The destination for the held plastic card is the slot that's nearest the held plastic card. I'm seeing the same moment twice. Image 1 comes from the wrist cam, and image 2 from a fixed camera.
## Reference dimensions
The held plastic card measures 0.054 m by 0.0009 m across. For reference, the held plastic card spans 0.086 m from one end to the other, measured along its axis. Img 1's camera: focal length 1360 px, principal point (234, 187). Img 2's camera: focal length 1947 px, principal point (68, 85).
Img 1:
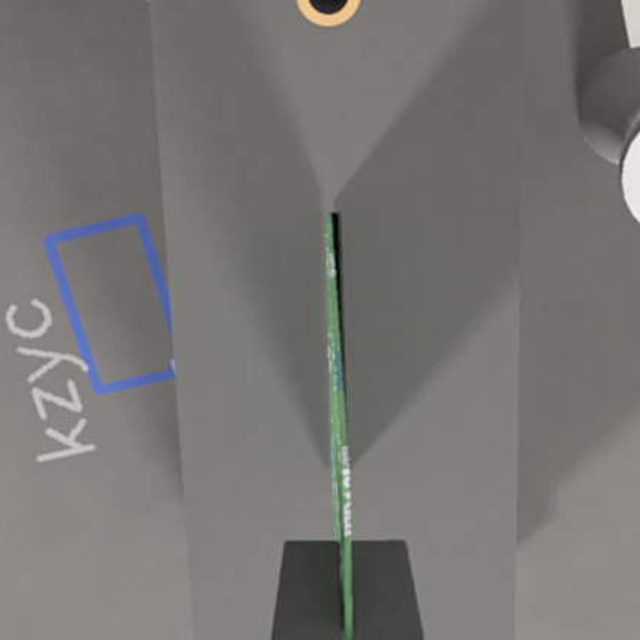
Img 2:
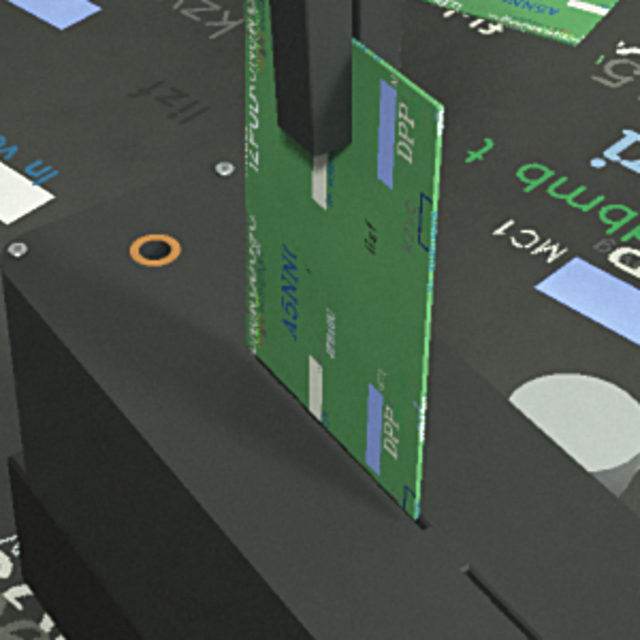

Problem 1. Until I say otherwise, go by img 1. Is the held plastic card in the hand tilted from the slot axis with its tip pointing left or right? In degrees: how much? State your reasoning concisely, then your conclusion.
Tip at (331, 357)
50 mm back along its center line: (340, 507)
If it were straight, that would be at (332, 506)
The difference has a component of 7.5 px right
At about 6.93 px/mm, that's 7.5 / 6.93 = 1.1 mm
Its rear end leans asin(1.1 / 50) = 1° that way, so its tip points left
Final answer: 1° left
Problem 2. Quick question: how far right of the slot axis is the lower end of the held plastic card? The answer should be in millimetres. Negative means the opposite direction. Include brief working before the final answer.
Tip at (331, 357), slot at (339, 354)
Gap along the axis ≈ 2.2 mm
Pushed straight in, it lands at (331, 352)
Its miss has a component of 7.3 px left
Scale that way ≈ 5.54 px/mm
Offset = 7.3 / 5.54 = 1.3 mm
Final answer: -1.3
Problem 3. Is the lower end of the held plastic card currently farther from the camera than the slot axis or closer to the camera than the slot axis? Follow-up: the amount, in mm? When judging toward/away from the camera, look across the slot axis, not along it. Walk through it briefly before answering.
Img 1: tip at (331, 357), slot at (339, 354)
Img 2: tip at (327, 427), slot at (335, 434)
Let g be the gap along the axis, d the offset away from img 1's camera, and s the offset to the right in img 1
s ≈ -1.3 mm
In img 1 it looks 0.5 mm out along the axis: 0.42 g + 0.91 d + 0.01 s = 0.5
In img 2 it looks 1.3 mm out along the axis: 0.72 g - 0.57 d + 0.39 s = 1.3
Solving: g = 2.2 mm, d = -0.4 mm
Final answer: 0.4 mm closer
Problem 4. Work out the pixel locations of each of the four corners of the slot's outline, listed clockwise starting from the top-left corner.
(331, 219), (338, 218), (346, 482), (339, 482)
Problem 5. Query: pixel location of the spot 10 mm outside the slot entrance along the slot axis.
(339, 379)
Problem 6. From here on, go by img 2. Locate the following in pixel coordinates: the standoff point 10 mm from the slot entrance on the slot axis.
(335, 394)
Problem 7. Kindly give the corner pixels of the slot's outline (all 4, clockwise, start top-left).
(255, 356), (260, 354), (424, 521), (418, 524)
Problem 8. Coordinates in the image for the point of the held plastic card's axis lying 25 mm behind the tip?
(330, 322)
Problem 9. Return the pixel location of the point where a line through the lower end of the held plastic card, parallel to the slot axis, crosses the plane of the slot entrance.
(327, 435)
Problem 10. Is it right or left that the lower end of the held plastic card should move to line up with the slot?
Right
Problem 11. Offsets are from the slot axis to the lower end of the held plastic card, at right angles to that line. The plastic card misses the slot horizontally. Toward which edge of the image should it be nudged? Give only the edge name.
right
